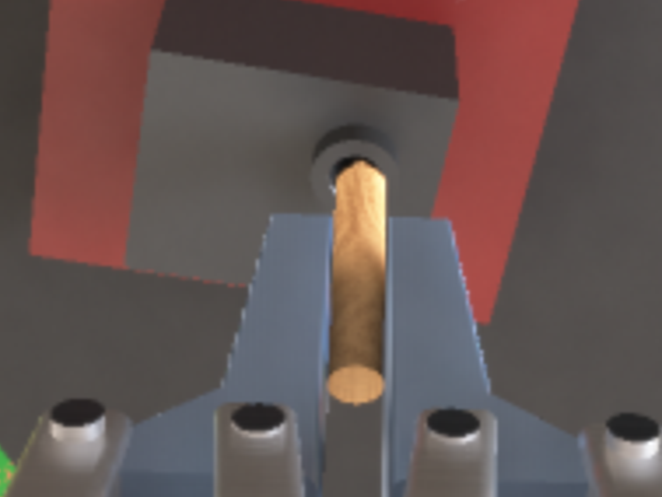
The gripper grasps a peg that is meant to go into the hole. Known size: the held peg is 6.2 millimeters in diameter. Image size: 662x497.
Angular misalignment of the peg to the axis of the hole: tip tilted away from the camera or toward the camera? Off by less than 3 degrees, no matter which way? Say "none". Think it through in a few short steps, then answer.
Tip at (361, 165)
30 mm back along its center line: (356, 340)
If it were straight, that would be at (356, 309)
The difference has a component of 33.0 px away from the camera
At about 7.05 px/mm, that's 33.0 / 7.05 = 4.7 mm
Its tail end leans asin(4.7 / 30) = 9° that way, so its tip points toward the camera
Answer: Toward
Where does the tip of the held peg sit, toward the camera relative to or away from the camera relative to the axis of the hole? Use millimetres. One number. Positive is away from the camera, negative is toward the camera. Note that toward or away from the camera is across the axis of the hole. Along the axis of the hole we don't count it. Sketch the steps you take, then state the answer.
Tip at (361, 165), hole at (355, 178)
Gap along the axis ≈ 3.2 mm
Pushed straight in, it lands at (362, 152)
Its miss has a component of 26.2 px toward the camera
Scale that way ≈ 6.42 px/mm
Offset = 26.2 / 6.42 = 4.1 mm
Answer: -4.1
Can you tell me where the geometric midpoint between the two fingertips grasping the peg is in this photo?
(358, 286)
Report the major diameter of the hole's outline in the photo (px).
50 px
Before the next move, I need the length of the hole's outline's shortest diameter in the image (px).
42 px
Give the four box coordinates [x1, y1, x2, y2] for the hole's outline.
[329, 157, 380, 199]
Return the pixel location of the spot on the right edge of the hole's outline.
(380, 179)
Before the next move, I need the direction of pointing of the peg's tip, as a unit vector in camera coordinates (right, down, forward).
[0.01, -0.62, 0.78]
